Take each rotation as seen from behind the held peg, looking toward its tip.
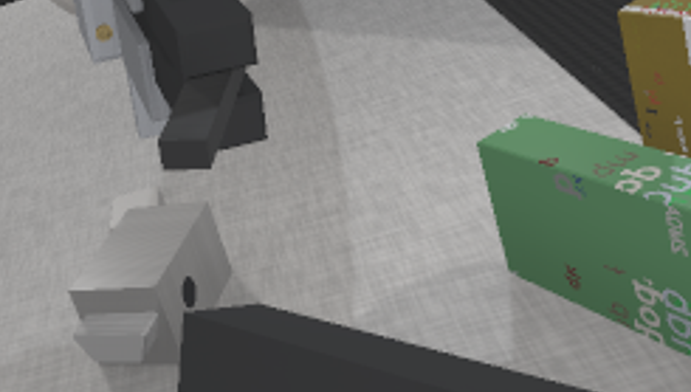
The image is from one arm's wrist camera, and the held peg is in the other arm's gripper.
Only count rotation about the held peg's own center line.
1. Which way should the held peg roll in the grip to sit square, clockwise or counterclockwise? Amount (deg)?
0.0°
